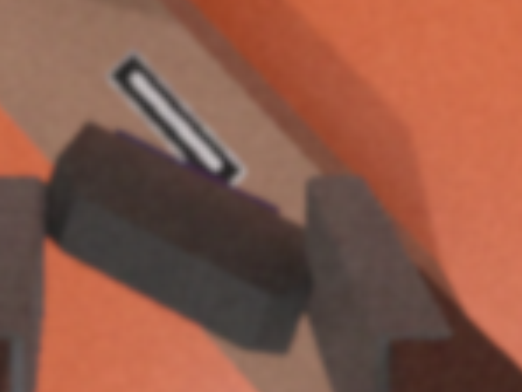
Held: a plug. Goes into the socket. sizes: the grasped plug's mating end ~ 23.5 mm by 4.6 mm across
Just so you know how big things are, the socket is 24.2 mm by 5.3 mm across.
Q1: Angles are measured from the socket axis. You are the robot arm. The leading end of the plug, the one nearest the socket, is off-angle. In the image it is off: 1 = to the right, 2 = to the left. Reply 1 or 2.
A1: 1
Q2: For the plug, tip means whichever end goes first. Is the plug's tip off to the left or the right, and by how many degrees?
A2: The right, 6.0°
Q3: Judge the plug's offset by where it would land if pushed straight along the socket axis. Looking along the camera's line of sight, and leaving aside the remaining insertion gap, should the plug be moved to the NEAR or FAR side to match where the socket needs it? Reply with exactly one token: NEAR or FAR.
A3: NEAR
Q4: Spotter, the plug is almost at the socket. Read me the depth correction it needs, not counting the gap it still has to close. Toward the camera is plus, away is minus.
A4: +1 mm
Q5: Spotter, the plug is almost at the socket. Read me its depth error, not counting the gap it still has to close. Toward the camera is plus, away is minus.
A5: -1 mm
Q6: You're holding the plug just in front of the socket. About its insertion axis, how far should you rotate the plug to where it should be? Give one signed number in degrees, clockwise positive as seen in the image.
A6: +24.1°
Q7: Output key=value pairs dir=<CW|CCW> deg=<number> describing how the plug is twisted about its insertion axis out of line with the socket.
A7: dir=CCW deg=24.1
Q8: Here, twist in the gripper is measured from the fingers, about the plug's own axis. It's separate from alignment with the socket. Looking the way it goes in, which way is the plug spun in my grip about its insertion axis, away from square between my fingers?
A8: Clockwise
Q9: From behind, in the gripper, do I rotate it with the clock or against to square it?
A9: against
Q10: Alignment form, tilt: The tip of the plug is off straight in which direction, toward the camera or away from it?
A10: The tip is off straight by 5.5° away from the camera.
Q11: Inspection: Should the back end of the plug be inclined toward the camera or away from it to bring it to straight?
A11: The back end should be inclined 5.5° away from the camera.
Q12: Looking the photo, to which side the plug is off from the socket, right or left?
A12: Right
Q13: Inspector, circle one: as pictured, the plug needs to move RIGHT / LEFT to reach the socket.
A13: Left
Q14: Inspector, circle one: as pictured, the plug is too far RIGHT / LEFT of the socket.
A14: Right
